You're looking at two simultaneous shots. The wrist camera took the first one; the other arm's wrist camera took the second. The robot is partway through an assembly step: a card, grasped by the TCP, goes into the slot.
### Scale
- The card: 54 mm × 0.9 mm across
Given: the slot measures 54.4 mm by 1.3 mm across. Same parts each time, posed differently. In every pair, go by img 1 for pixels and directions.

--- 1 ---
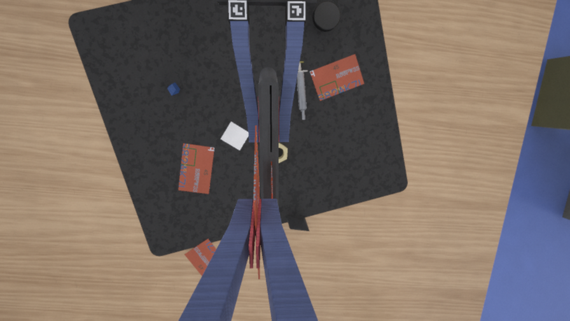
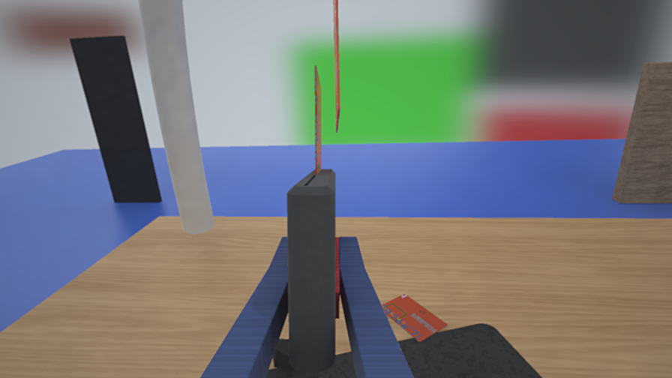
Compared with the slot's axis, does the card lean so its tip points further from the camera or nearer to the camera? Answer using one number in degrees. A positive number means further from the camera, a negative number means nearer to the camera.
-5.8
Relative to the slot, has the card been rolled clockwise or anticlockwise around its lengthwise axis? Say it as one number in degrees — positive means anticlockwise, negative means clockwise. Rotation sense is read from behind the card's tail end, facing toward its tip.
0.9

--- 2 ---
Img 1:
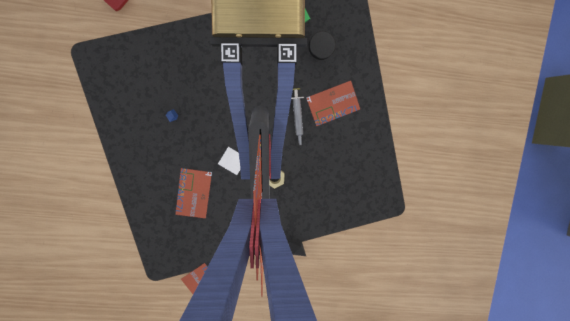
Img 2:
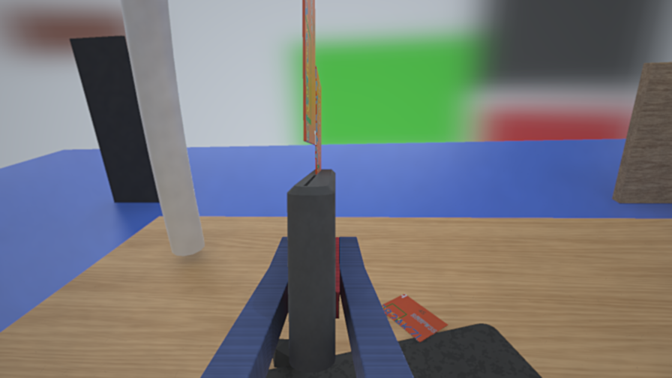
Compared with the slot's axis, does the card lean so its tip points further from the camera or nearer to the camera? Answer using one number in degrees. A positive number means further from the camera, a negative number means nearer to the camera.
0.0
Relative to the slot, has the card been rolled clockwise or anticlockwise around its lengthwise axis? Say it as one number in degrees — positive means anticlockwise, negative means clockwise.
0.0

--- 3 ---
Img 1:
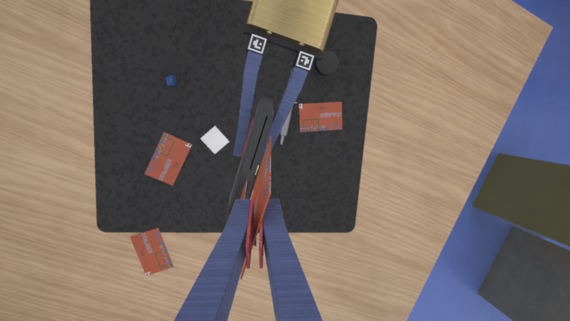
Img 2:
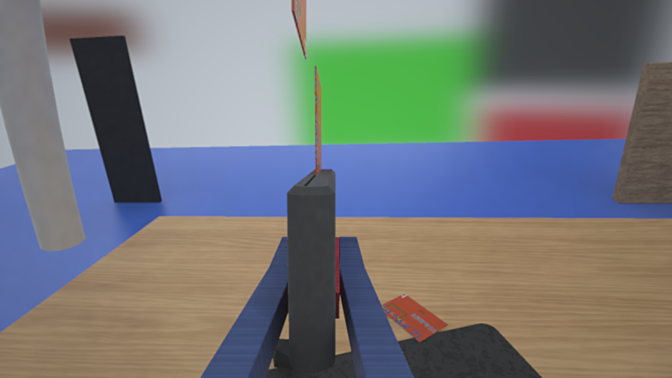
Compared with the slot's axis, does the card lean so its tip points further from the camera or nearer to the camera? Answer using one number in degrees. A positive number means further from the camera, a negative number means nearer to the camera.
-0.2
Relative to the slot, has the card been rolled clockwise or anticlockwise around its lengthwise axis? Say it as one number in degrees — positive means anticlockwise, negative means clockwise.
0.8
